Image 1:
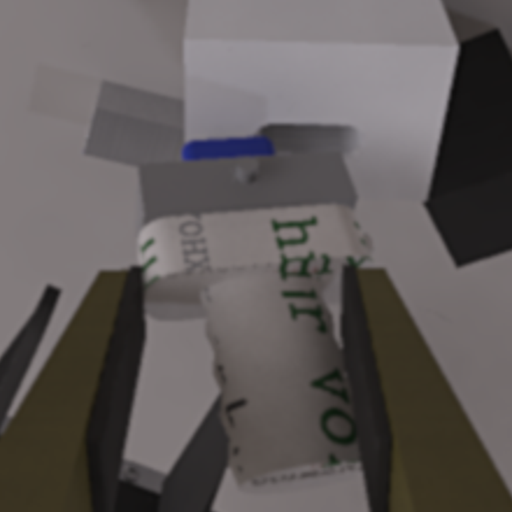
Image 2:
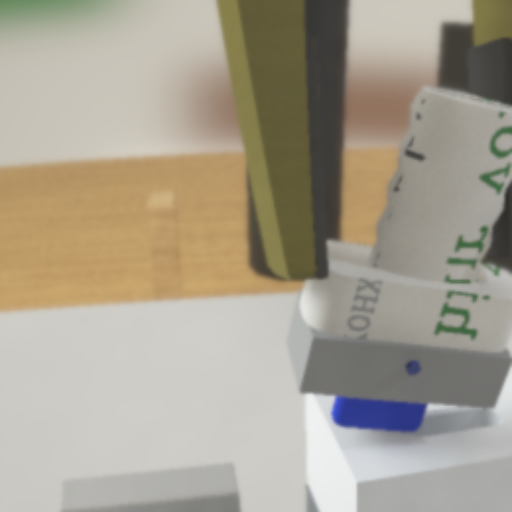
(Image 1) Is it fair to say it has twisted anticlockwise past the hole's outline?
No
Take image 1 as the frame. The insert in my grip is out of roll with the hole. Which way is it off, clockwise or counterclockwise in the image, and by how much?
Clockwise, by 4°.
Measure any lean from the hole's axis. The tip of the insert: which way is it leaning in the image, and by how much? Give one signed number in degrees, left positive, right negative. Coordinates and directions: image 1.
11°
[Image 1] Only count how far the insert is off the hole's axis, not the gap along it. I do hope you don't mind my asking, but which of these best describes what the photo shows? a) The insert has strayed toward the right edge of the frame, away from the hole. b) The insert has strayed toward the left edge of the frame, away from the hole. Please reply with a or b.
b
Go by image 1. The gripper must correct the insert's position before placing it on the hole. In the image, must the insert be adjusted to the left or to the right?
To the right
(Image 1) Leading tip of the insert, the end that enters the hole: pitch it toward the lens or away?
Away
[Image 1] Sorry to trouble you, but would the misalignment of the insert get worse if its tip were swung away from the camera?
No
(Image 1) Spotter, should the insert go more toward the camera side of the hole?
No
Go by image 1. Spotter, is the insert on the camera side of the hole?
Yes
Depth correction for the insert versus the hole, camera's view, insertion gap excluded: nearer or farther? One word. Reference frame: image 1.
farther
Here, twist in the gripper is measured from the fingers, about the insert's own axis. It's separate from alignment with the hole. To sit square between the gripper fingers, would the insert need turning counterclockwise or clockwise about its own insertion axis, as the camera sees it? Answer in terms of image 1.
Counterclockwise
